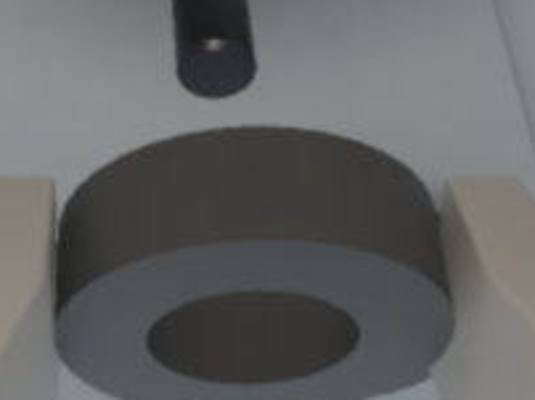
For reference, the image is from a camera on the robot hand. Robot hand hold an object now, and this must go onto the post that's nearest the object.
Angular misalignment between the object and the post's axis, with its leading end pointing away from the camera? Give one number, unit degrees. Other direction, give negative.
-10.3
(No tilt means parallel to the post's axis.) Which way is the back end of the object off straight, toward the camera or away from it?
Away from the camera, by 10.3°.
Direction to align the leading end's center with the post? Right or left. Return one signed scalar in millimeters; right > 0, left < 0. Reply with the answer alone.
-1.3
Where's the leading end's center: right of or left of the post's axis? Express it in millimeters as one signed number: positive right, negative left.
+1.3
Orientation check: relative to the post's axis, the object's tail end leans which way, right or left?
Left
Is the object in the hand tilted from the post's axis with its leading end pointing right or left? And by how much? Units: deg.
2.2 degrees right
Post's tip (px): (216, 74)
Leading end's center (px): (245, 232)
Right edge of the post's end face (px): (250, 71)
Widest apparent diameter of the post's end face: 66 px
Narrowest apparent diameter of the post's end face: 49 px
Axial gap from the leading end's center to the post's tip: 26.3 mm
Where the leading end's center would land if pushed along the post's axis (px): (227, 69)
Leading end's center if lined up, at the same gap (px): (233, 236)
